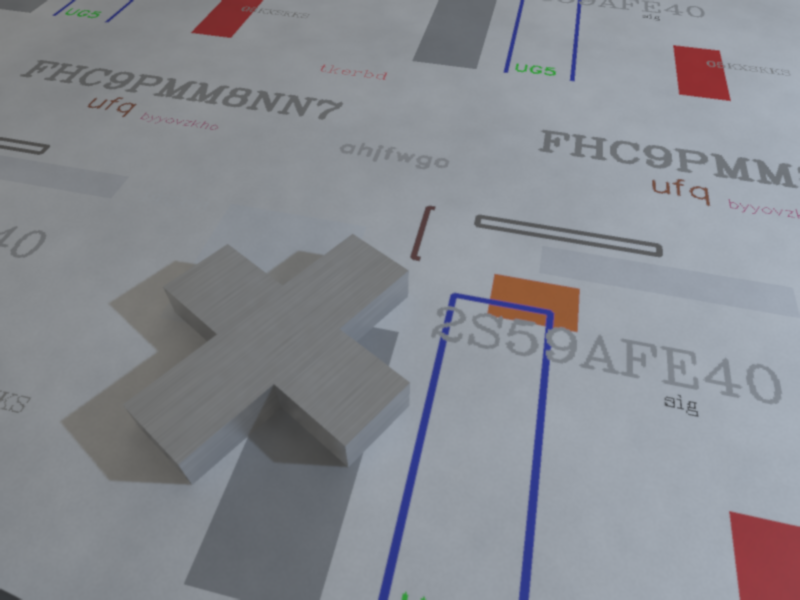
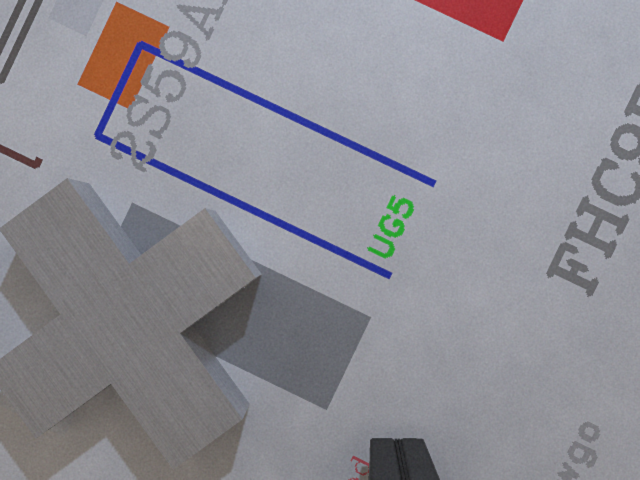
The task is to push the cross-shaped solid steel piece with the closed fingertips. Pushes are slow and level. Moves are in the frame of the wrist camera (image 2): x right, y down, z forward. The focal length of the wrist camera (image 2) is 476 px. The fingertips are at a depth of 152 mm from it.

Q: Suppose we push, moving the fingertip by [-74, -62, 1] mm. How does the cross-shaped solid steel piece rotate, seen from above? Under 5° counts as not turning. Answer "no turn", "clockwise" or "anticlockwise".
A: anticlockwise
